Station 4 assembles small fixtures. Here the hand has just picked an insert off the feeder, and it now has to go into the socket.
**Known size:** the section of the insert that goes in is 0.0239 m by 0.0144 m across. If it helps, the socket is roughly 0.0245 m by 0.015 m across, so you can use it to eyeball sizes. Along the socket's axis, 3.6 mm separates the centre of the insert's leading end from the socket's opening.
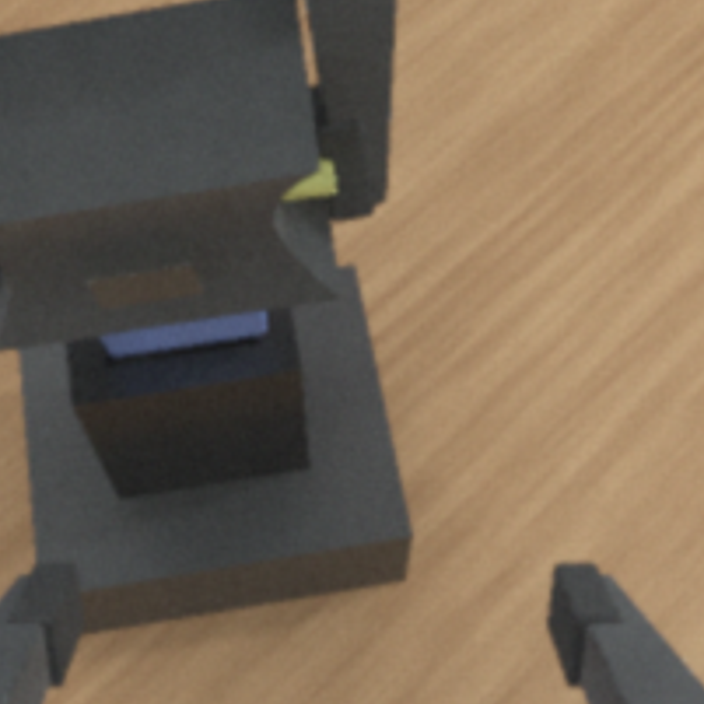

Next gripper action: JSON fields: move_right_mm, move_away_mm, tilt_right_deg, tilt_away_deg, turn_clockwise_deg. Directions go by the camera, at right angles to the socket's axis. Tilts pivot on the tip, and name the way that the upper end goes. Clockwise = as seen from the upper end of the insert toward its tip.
{"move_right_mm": -1.8, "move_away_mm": 1.0, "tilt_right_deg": 5, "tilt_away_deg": 2, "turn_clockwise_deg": -3}

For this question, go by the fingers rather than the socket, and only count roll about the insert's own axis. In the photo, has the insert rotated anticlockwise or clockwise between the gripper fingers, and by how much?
It has rotated 3° clockwise between the fingers.

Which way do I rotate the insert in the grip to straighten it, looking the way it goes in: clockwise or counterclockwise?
counterclockwise

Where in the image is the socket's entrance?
(176, 314)

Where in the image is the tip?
(186, 304)

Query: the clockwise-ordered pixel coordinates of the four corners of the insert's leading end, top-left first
(112, 277), (254, 255), (263, 333), (117, 355)

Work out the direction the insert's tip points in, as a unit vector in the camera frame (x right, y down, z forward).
[0.10, 0.30, 0.95]

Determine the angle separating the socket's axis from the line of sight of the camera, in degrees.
33

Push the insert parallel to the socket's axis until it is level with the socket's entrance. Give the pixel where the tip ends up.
(189, 317)
